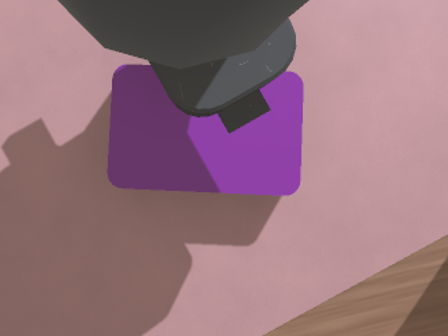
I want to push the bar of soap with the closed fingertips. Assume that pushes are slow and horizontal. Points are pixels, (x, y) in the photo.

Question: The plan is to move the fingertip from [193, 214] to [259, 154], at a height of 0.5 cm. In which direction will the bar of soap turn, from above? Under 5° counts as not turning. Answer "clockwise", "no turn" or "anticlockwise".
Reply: anticlockwise
